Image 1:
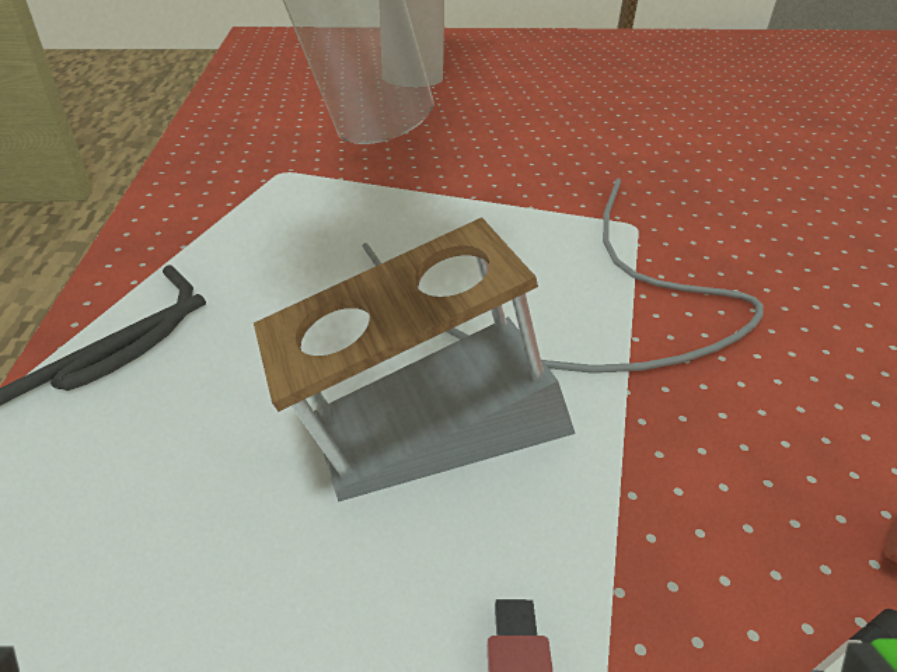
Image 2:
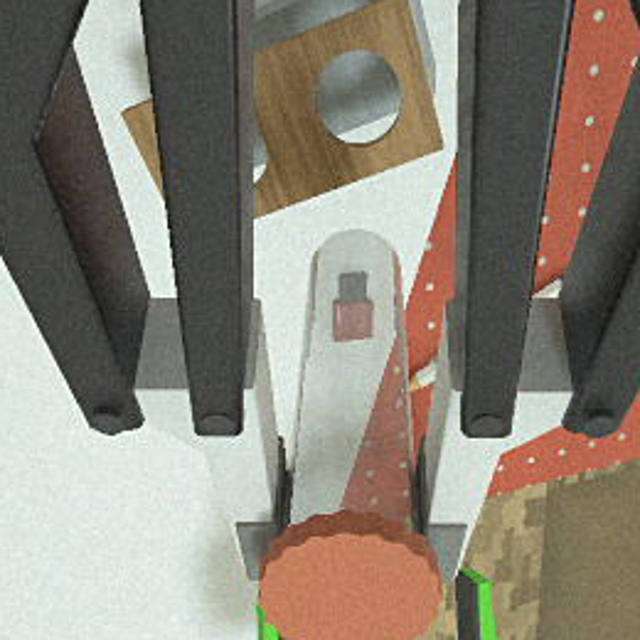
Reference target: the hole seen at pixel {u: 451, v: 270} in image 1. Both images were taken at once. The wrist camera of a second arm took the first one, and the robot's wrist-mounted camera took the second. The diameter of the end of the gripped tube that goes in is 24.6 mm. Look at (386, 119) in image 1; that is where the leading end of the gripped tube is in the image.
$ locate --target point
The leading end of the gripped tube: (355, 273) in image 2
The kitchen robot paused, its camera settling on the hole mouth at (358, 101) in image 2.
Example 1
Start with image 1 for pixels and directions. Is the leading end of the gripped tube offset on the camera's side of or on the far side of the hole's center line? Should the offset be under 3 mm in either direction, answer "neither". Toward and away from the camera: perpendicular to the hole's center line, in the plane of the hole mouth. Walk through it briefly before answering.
Image 1: tip at (386, 119), hole at (451, 270)
Image 2: tip at (355, 273), hole at (358, 101)
Let g be the gap along the axis, d the offset away from image 1's camera, and s the offset to the right in image 1
s ≈ -3.8 mm
In image 1 it looks 39.6 mm out along the axis: 0.8 g + 0.6 d + 0.01 s = 39.6
In image 2 it looks 39.6 mm out along the axis: 0.27 g - 0.95 d - 0.16 s = 39.6
Solving: g = 66.2 mm, d = -22.2 mm
=> Camera's side
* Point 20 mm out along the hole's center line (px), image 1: (435, 222)
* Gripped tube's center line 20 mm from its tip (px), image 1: (357, 36)
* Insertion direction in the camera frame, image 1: [0.26, 0.69, 0.68]
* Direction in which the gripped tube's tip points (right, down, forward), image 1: [0.26, 0.69, 0.68]
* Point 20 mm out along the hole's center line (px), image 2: (357, 122)
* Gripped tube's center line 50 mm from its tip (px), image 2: (353, 376)
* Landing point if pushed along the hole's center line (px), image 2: (356, 179)
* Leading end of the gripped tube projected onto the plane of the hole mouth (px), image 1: (454, 314)
